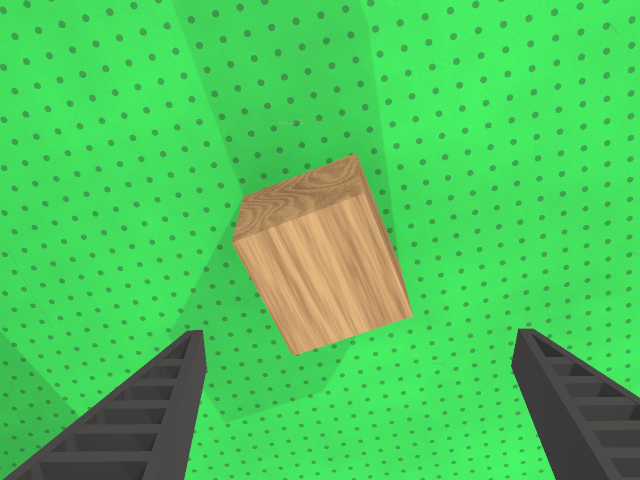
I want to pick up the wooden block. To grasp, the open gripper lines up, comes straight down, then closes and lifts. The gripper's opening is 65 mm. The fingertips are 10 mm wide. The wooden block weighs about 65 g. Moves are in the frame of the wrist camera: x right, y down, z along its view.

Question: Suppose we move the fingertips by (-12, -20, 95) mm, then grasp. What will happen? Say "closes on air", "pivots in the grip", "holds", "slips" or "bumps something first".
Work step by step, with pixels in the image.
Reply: Open fingertips: (221, 246) and (397, 246)
Their height above the table: 32 mm
Way in: clear.
The fingers overlap it by 8 mm from their tips.
Width at the pads: 57 mm
Once gripped, the pads press on it about 20° from head-on.
Weight: about 65 g
Center of mass: (324, 253), 10 mm horizontally from the middle of where it's gripped
The pads can hold that.
Answer: holds

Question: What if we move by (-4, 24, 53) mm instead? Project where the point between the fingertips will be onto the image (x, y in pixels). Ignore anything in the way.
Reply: (335, 397)

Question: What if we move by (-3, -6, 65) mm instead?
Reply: (337, 293)
